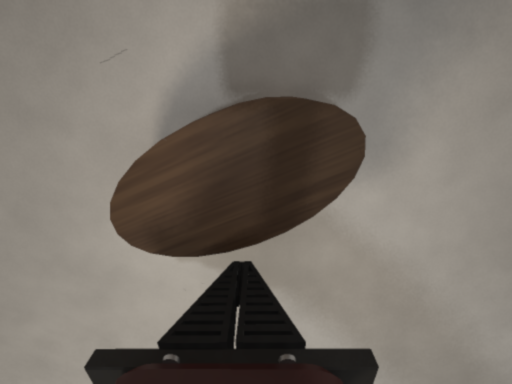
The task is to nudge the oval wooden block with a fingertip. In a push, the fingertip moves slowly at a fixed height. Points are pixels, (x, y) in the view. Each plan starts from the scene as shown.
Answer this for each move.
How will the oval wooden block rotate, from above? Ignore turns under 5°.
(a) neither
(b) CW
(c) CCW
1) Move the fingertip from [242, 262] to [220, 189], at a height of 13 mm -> b
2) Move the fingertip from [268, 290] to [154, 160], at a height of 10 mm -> b
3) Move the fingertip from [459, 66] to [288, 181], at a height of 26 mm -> b
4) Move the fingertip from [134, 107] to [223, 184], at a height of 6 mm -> c
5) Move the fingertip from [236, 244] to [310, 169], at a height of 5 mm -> c
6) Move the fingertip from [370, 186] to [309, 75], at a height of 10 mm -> c
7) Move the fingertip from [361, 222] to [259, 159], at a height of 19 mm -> c
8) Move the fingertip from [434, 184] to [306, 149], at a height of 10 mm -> c
